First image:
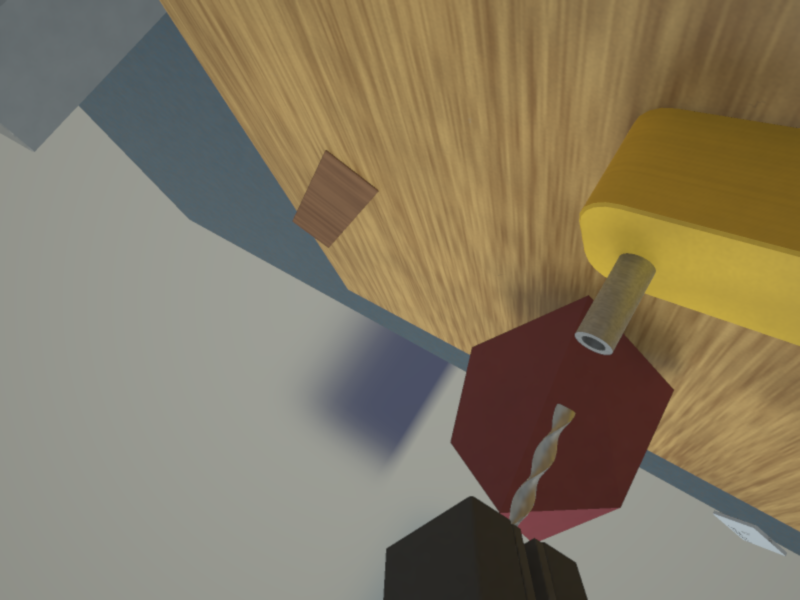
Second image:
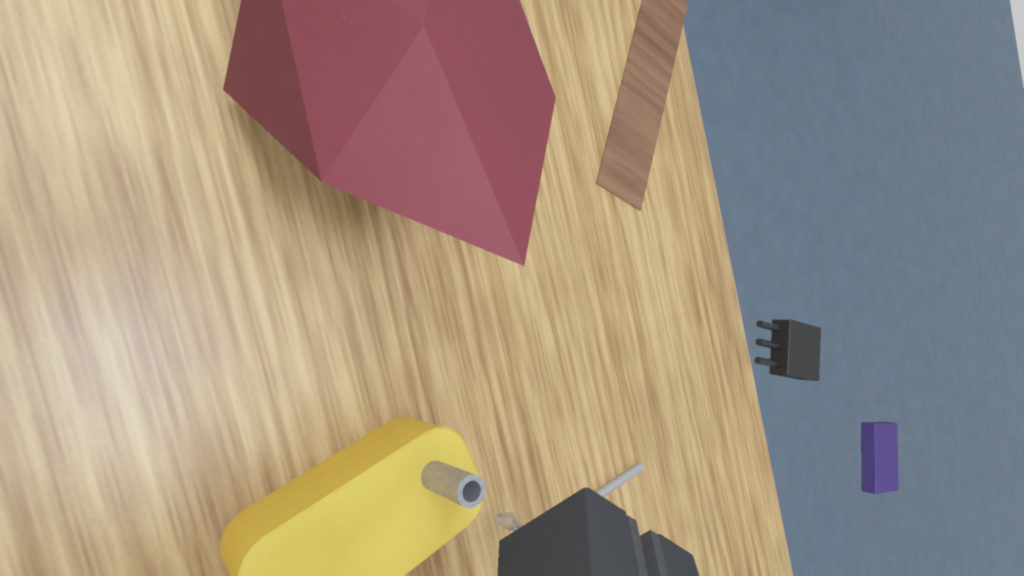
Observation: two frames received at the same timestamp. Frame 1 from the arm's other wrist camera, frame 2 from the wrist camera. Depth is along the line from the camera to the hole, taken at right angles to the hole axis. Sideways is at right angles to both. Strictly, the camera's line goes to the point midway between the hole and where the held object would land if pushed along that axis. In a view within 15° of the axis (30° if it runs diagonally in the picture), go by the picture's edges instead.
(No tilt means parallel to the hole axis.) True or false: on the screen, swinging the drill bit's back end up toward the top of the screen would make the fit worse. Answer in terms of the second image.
False
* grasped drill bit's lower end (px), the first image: (566, 408)
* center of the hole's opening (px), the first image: (593, 343)
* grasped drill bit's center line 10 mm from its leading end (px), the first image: (542, 460)
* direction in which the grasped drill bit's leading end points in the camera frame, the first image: [0.49, -0.82, 0.29]
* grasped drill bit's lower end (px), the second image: (501, 516)
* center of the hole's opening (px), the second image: (471, 491)
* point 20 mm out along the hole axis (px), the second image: (523, 513)
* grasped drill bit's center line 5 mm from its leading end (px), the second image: (514, 523)
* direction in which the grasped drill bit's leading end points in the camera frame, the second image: [-0.51, 0.04, 0.86]
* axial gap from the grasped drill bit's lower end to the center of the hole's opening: 13.8 mm
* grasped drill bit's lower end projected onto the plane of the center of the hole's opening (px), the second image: (467, 500)
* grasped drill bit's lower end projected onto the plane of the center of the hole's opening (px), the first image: (601, 344)

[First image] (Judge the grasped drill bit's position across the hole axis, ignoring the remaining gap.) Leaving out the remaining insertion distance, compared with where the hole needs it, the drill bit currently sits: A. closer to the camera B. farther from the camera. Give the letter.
A

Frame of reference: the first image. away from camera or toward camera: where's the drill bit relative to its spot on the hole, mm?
toward camera, 1.6 mm
